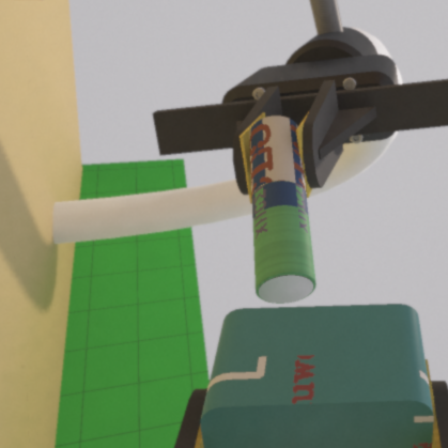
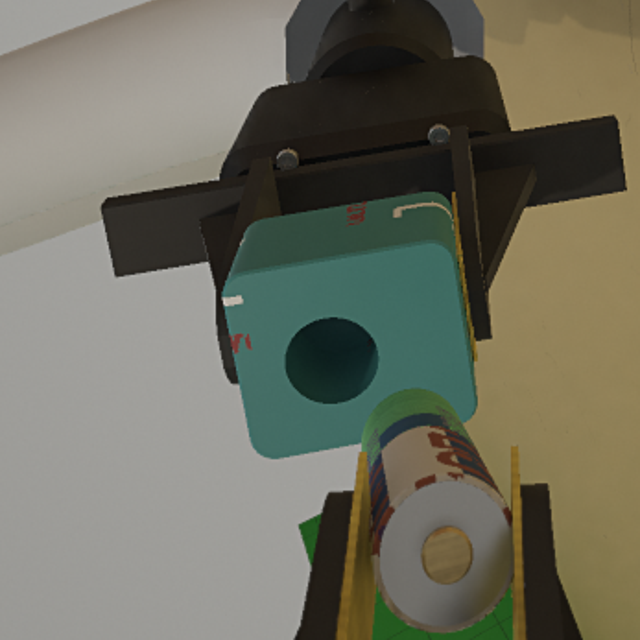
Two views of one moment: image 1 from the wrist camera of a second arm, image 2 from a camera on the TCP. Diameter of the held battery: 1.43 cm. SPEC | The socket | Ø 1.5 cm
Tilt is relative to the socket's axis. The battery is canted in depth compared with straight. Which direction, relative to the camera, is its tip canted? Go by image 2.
Away from the camera
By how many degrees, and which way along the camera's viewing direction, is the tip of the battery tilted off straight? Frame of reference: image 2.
21° away from the camera
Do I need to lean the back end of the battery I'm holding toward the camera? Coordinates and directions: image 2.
No.
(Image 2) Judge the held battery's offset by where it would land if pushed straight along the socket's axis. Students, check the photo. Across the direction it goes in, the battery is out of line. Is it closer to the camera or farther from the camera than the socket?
Closer
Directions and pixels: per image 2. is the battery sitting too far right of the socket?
yes
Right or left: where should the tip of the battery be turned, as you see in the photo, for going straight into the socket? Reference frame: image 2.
right
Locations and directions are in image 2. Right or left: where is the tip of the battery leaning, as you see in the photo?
left
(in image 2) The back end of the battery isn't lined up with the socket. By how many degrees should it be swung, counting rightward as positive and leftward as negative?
-2°
